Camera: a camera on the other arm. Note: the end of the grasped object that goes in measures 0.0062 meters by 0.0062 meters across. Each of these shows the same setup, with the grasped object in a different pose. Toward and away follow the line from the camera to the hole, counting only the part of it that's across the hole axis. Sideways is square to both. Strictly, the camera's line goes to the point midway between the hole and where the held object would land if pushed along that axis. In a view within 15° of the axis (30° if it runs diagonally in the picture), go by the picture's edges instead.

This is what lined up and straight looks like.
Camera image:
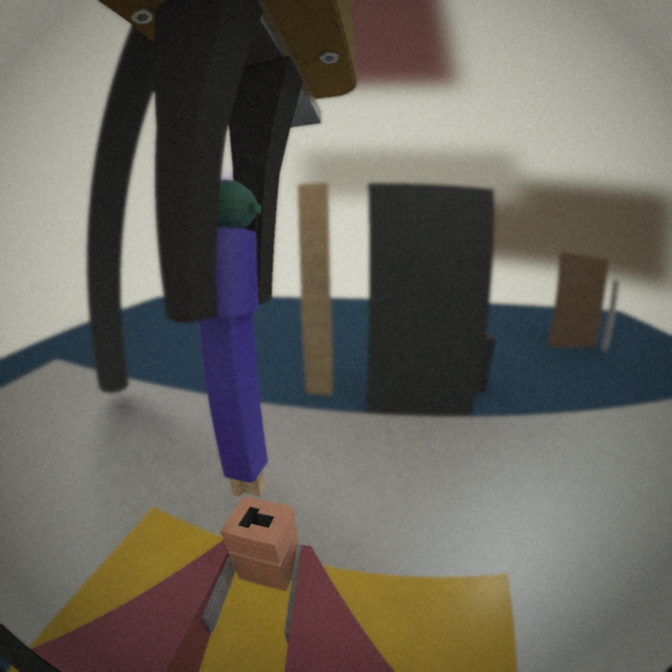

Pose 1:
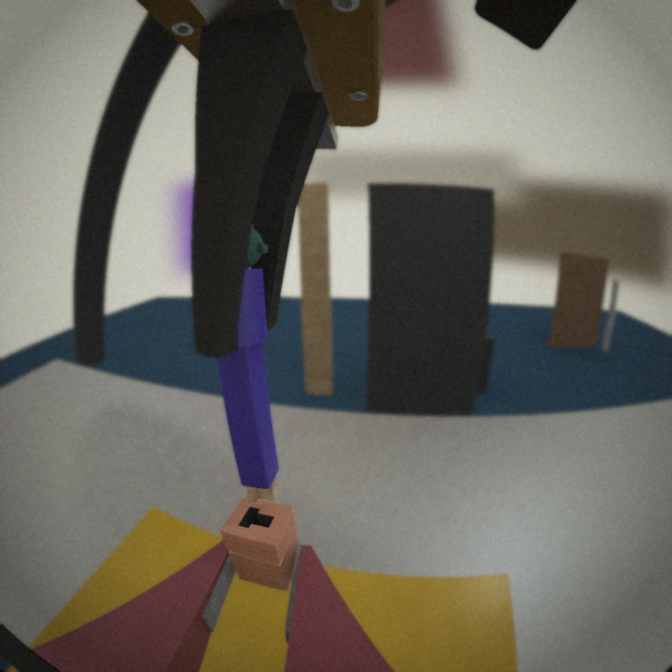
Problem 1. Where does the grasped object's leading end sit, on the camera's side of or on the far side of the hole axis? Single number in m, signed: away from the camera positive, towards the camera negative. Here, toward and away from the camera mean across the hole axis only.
0.0049

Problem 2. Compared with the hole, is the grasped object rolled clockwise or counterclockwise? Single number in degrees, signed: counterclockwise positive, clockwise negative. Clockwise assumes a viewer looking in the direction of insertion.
3

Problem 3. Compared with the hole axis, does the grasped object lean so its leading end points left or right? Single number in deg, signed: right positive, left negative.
1

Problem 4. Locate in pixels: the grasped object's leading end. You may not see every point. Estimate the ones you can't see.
[264, 495]

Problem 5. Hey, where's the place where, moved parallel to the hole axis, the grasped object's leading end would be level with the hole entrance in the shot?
[266, 504]

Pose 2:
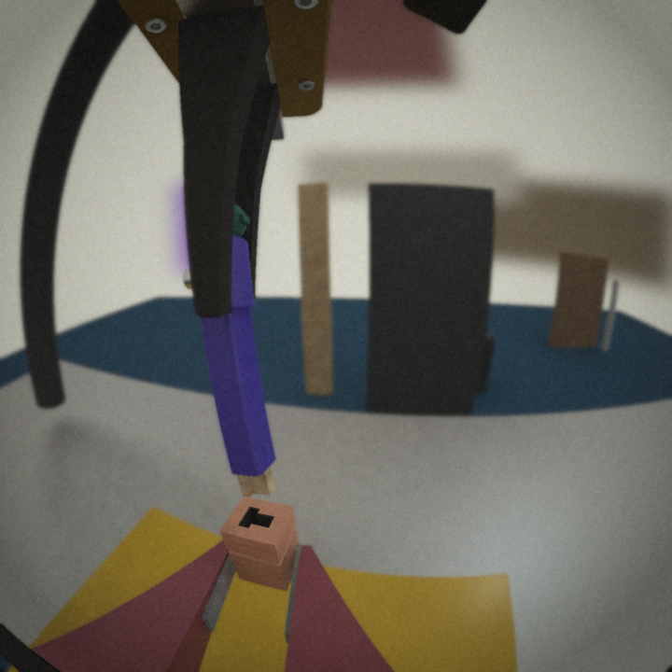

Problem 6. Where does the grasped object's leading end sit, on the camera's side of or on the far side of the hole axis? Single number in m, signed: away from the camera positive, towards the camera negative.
-0.0012

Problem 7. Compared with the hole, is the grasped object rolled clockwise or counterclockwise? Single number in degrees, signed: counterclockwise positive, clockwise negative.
-2

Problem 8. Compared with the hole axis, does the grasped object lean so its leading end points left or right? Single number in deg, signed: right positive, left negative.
3

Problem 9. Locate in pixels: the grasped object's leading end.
[260, 491]

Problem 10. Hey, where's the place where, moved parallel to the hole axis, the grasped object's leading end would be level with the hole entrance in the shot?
[267, 520]

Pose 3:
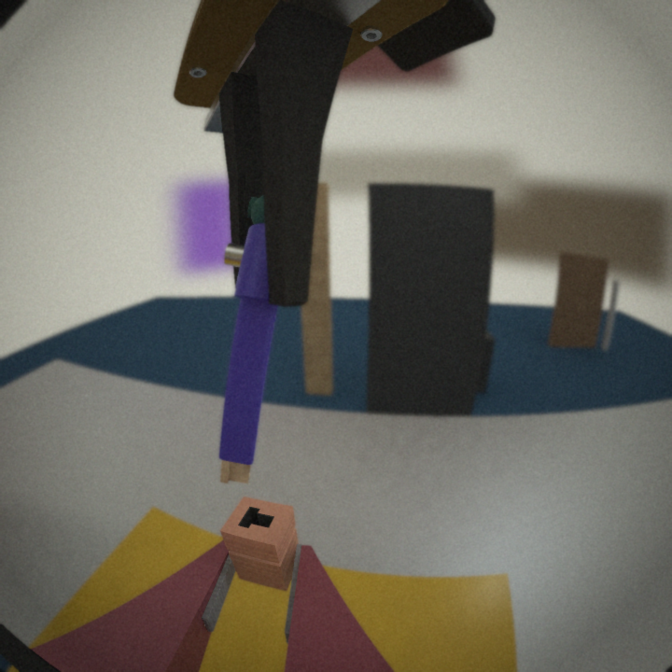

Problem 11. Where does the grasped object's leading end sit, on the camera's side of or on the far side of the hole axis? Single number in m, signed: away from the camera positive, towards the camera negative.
0.0020

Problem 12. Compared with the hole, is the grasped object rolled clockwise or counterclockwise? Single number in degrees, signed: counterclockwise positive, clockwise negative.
20

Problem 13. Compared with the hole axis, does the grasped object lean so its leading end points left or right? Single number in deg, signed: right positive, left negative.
-15

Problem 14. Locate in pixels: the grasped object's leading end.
[235, 478]

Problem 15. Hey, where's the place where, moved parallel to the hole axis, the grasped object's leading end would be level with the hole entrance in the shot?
[244, 515]

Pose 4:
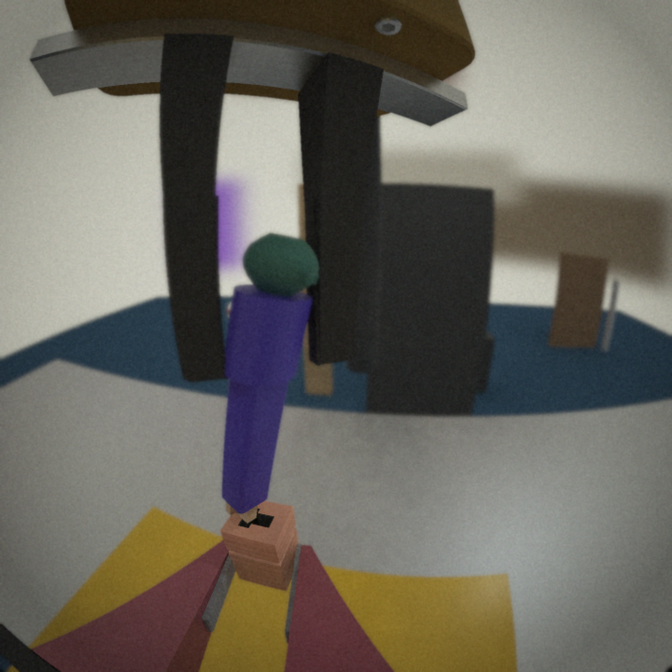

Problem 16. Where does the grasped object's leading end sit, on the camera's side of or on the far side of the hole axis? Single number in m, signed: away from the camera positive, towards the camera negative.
0.0019

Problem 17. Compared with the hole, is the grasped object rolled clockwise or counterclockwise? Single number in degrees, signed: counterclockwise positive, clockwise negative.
-23

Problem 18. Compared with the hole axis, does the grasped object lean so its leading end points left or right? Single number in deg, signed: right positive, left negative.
-12

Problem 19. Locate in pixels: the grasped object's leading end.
[243, 513]

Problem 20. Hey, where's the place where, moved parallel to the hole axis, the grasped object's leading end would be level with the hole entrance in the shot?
[243, 516]

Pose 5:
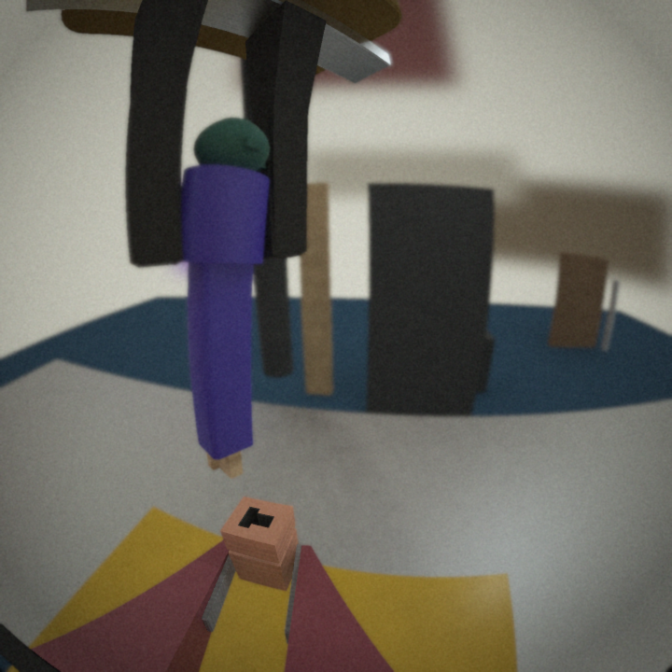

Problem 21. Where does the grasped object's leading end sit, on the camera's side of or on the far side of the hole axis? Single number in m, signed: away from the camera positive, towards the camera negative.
-0.0028

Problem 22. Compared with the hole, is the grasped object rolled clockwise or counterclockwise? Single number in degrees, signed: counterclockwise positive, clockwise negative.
-29

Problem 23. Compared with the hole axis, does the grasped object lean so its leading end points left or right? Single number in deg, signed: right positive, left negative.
-4

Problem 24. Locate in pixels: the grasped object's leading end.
[228, 469]

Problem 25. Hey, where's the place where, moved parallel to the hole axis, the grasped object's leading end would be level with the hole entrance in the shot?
[244, 529]

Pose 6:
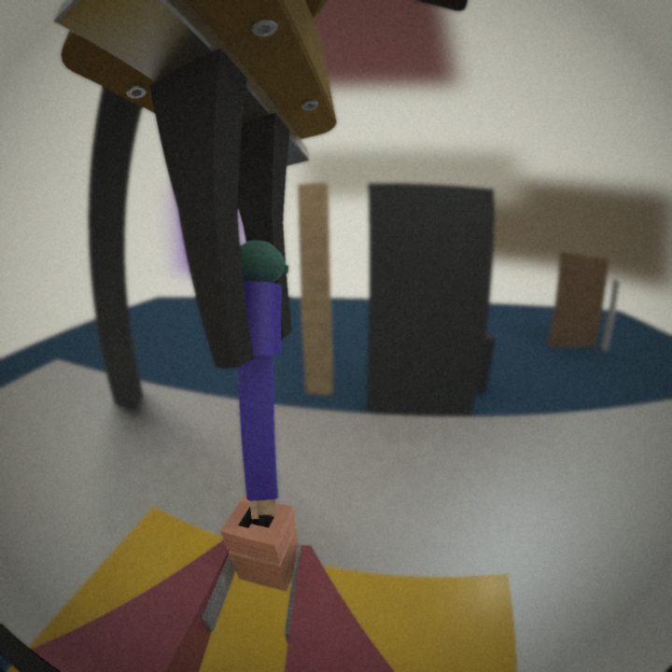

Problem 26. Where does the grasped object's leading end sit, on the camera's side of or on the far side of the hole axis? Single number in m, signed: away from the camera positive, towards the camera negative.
0.0017

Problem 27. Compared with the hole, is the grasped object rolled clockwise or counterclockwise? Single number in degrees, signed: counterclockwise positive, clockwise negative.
29

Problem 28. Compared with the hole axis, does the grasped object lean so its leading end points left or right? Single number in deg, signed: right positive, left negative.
-5

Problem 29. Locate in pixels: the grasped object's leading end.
[263, 511]

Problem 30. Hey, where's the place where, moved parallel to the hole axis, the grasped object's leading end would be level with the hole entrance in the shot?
[263, 513]

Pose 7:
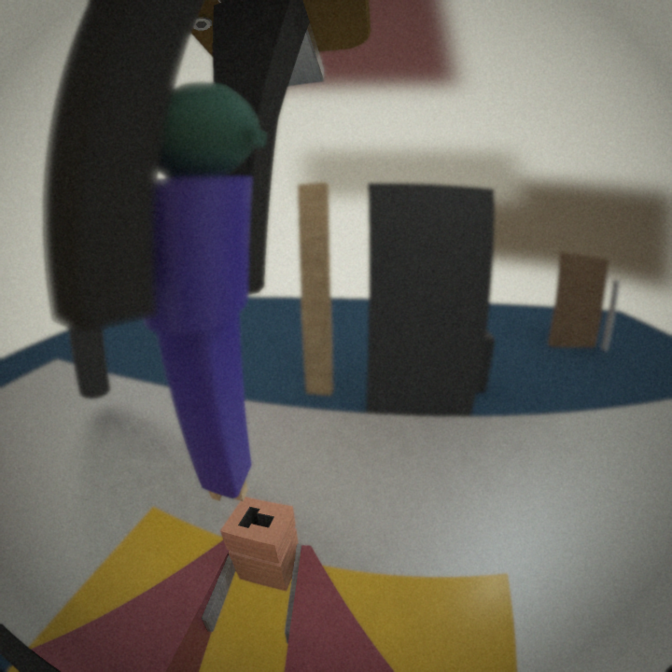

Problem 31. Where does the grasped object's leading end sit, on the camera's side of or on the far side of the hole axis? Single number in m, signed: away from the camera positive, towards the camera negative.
-0.0064

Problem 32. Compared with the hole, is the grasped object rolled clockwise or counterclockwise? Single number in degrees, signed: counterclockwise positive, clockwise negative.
3

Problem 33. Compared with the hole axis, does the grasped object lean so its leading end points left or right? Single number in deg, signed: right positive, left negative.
0

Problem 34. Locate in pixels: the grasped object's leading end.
[231, 492]

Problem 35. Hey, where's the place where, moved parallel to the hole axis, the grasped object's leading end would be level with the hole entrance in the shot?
[245, 540]
